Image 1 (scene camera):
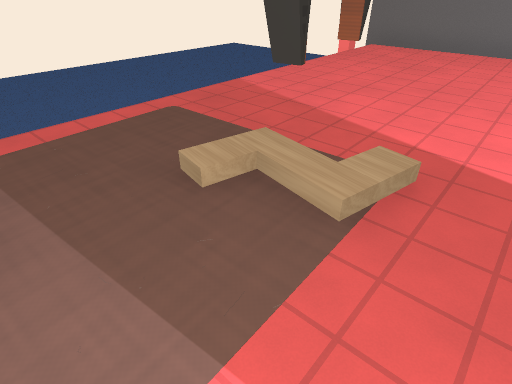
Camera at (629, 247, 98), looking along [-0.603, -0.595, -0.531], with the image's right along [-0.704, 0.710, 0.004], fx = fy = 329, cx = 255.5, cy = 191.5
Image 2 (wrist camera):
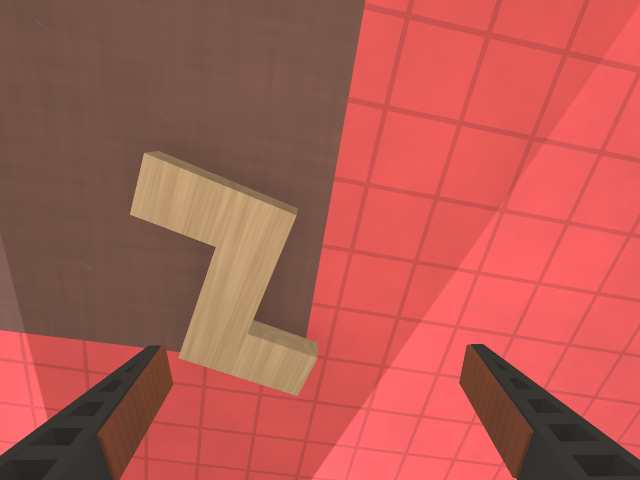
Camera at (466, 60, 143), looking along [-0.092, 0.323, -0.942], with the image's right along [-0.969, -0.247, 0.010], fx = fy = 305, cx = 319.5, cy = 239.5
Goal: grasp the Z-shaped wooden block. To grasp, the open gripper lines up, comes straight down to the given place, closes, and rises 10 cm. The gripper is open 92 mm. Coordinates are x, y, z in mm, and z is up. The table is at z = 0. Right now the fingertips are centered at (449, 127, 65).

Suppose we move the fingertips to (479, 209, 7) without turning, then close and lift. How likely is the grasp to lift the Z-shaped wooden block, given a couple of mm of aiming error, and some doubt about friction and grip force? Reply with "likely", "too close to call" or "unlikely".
unlikely

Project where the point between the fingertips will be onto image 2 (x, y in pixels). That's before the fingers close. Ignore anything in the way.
(230, 393)

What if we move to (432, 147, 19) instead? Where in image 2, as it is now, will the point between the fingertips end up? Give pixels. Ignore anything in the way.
(340, 334)

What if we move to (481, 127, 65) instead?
(215, 344)

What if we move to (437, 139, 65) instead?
(344, 401)

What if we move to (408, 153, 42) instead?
(395, 391)

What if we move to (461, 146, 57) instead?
(272, 383)

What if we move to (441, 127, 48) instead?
(338, 334)

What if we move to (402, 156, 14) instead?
(390, 355)
